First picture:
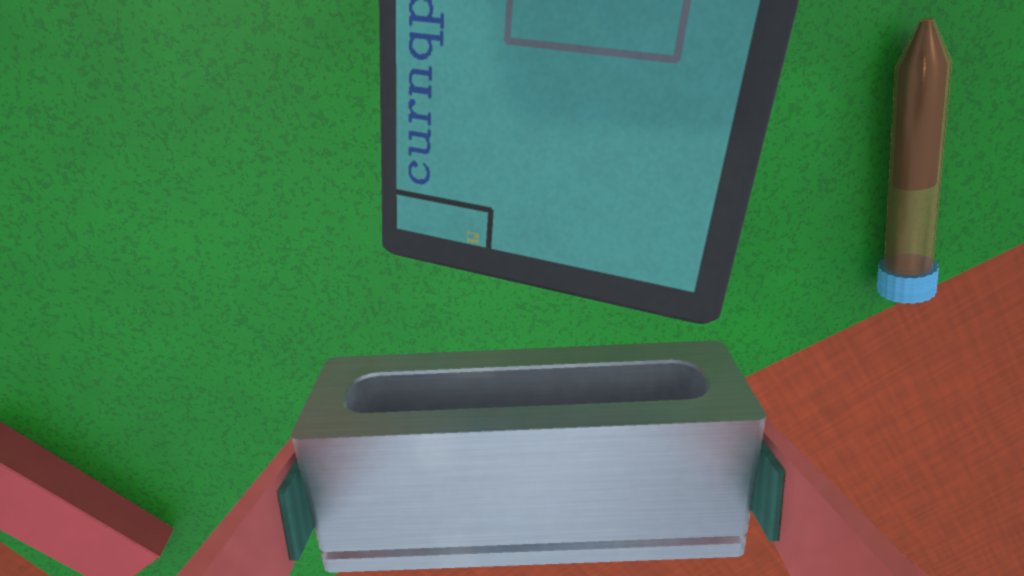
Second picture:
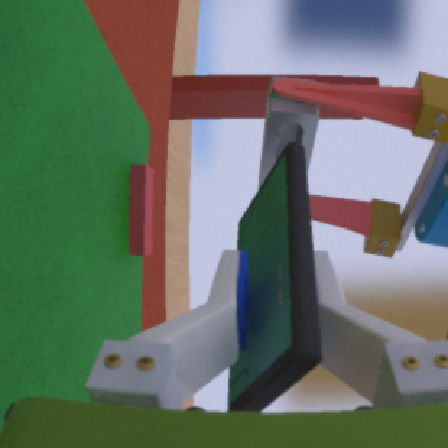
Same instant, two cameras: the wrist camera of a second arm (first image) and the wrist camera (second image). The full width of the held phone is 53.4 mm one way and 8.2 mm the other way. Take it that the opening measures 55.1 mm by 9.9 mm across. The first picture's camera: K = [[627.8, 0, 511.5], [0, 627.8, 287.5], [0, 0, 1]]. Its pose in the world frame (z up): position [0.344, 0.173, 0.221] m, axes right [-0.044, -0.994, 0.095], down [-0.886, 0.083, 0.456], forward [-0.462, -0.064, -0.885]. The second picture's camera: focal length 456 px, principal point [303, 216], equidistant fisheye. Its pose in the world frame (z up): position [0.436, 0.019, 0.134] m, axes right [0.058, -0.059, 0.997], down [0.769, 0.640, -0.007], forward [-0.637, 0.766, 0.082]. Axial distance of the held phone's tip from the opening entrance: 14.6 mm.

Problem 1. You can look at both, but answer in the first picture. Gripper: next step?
Swing the held phone's tail end 7 degrees to the left, pivoting on its tip. Twist it 21 degrees anticlockwise, as seen from its tail end. Shift the held phone 2.9 mm to the left and 7.1 mm nearer to the camera. Then slide it straight in.
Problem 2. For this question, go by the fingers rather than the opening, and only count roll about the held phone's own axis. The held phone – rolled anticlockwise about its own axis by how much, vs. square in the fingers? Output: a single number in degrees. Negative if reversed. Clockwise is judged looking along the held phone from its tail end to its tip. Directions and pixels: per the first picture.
-26
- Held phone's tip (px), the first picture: [540, 278]
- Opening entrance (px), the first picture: [525, 385]
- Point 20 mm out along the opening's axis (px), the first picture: [520, 266]
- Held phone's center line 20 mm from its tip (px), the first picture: [554, 149]
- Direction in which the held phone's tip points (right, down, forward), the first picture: [-0.08, 0.90, 0.43]
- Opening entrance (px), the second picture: [284, 170]
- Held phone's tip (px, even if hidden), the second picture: [269, 187]
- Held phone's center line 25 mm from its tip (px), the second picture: [269, 228]
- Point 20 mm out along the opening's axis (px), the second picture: [285, 202]
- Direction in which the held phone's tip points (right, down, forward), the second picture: [-0.05, -0.68, 0.73]
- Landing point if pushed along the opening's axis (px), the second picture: [270, 164]
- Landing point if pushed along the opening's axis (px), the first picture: [542, 359]
